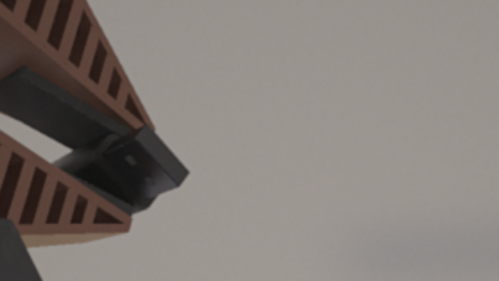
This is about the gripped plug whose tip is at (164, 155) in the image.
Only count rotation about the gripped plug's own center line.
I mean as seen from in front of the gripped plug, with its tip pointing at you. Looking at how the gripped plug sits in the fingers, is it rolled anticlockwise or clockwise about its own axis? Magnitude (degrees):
Clockwise, 22°
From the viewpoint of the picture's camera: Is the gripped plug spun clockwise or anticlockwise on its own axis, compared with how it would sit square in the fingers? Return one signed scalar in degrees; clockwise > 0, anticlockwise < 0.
22
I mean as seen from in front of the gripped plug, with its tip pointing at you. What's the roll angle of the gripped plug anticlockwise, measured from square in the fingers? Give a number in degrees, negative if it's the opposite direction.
-22
